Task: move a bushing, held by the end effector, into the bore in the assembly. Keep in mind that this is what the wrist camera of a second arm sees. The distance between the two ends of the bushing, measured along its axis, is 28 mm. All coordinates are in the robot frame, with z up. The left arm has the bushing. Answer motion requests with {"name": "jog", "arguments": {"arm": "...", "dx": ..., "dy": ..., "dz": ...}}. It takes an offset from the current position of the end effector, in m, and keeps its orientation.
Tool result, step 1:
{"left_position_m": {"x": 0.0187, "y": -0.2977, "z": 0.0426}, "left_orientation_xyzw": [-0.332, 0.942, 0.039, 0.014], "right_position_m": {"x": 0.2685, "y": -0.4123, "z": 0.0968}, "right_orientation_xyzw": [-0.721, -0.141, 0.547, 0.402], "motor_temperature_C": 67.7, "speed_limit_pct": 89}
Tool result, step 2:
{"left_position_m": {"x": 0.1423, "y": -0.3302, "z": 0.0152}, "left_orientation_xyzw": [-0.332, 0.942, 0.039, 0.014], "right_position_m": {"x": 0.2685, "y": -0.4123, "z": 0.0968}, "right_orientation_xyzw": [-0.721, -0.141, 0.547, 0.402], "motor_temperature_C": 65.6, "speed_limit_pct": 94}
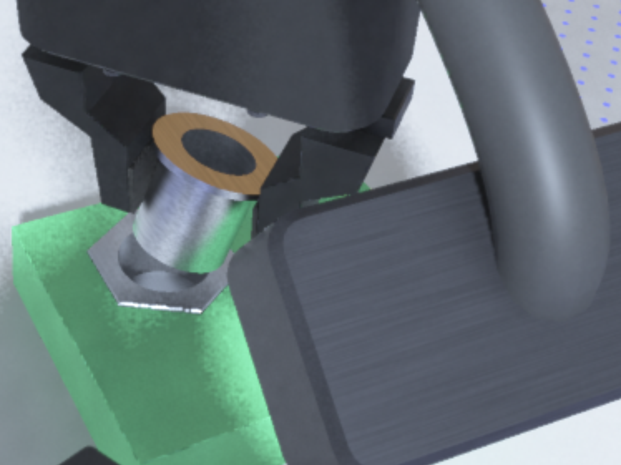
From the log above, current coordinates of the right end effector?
{"x": 0.2685, "y": -0.4123, "z": 0.0968}
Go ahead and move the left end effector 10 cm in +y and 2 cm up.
{"name": "jog", "arguments": {"arm": "left", "dx": 0.0000, "dy": 0.1000, "dz": 0.0200}}
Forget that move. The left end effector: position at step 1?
{"x": 0.0187, "y": -0.2977, "z": 0.0426}
